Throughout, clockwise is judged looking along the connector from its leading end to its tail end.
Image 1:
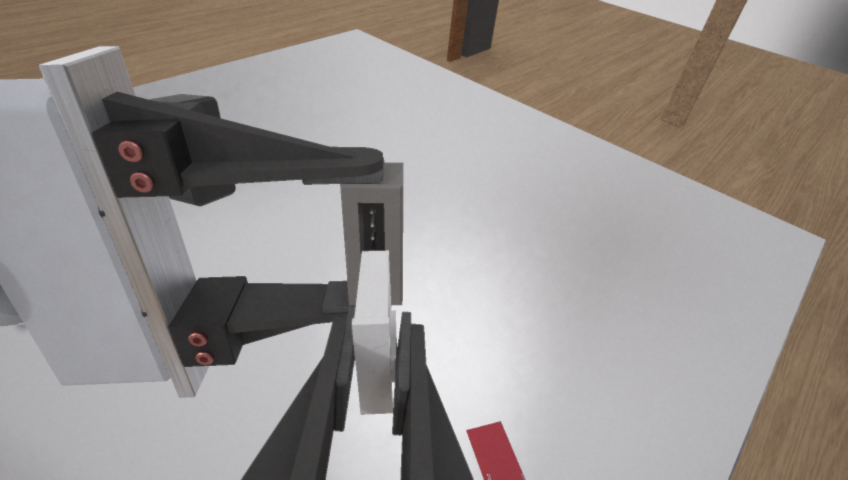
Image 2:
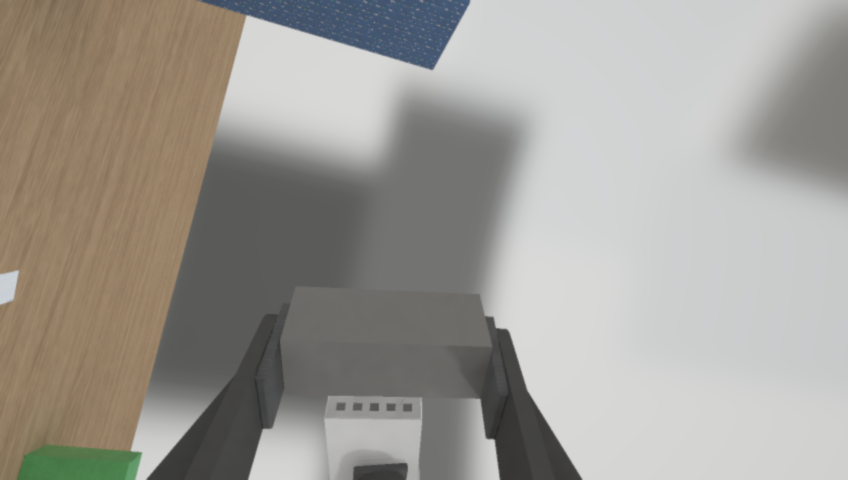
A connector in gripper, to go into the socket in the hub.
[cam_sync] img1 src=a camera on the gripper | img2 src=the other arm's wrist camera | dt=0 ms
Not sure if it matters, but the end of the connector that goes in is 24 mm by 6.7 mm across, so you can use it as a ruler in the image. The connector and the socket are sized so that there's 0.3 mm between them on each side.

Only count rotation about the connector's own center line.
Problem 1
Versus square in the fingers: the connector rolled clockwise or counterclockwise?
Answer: clockwise

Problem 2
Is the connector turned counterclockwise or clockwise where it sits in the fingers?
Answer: clockwise
